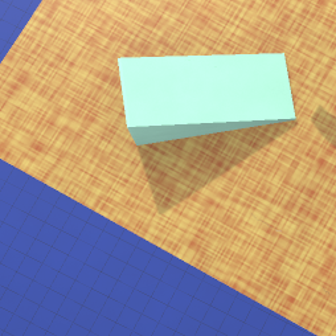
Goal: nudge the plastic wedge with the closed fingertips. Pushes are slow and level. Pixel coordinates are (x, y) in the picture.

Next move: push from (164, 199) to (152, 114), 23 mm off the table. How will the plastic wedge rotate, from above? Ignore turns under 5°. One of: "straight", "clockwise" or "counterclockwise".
clockwise
